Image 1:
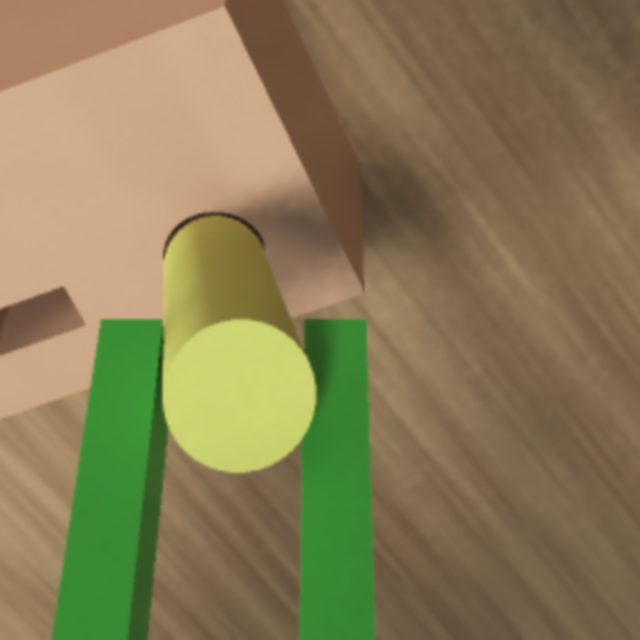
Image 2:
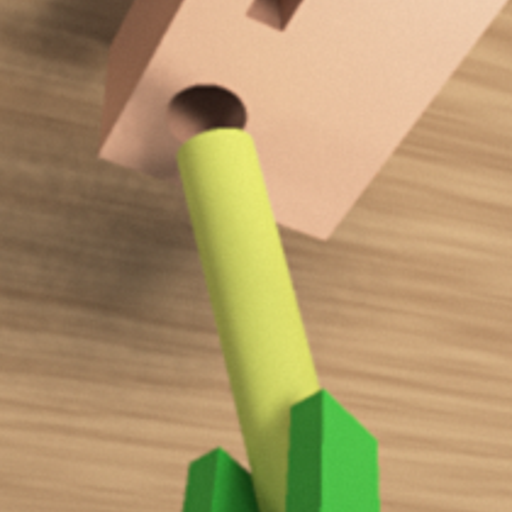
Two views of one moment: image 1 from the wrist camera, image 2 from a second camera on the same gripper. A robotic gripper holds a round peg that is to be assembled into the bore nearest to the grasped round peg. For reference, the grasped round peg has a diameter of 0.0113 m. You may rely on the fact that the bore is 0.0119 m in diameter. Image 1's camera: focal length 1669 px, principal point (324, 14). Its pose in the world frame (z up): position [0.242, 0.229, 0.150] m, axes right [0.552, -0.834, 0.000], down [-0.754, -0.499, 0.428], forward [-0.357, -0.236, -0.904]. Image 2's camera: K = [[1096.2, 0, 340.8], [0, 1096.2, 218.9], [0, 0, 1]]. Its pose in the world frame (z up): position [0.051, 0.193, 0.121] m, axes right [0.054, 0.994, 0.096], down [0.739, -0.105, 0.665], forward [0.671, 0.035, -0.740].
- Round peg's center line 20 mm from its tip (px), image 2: (246, 274)
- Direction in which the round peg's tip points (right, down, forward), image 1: [-0.09, 0.00, 1.00]
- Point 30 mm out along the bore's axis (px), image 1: (197, 427)
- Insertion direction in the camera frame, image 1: [0.00, -0.43, 0.90]
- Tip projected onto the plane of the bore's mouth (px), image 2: (214, 127)
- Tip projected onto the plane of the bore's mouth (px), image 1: (217, 240)
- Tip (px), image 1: (215, 266)
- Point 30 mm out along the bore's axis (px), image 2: (207, 258)
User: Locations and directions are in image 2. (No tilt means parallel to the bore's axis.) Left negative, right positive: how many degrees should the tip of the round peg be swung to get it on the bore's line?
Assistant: 12°
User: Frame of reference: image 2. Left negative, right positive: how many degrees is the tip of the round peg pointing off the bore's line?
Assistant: -12°
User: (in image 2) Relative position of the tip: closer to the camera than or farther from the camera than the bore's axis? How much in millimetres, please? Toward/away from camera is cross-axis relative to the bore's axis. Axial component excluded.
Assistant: 2 mm farther
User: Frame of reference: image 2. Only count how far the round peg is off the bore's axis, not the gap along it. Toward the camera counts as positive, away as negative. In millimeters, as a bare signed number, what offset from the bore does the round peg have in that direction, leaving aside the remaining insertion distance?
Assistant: -2
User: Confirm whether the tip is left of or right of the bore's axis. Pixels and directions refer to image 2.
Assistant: Right
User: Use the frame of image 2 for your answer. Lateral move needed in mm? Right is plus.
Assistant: -1 mm
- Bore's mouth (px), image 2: (206, 117)
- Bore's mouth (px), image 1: (215, 256)
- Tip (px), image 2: (214, 149)
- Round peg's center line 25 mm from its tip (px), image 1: (222, 307)
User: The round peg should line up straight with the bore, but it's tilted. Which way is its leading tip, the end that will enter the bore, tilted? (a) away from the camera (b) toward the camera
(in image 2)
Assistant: b
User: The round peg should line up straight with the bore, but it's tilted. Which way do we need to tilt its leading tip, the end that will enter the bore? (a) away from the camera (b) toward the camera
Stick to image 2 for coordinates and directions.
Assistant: a
